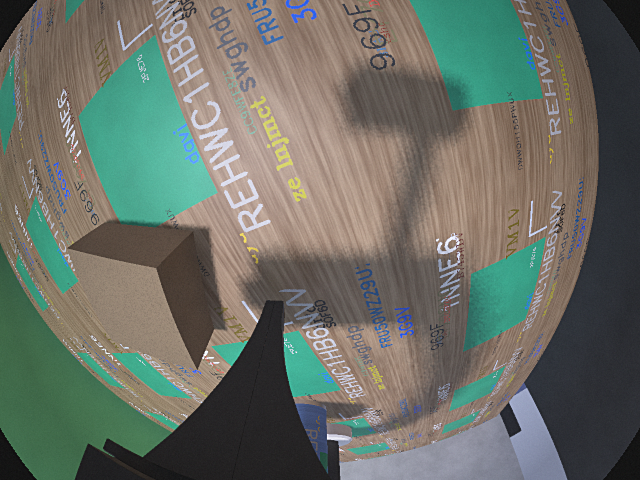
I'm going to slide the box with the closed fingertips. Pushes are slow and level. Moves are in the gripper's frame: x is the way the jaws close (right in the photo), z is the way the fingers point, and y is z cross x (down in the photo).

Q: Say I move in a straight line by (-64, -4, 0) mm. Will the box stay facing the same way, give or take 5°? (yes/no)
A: yes

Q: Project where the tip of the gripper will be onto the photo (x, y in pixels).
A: (180, 293)

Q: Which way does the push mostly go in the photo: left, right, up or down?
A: left

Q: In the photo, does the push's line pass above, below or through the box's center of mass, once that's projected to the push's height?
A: Through it

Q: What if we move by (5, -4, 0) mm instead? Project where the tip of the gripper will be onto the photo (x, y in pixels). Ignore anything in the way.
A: (283, 301)
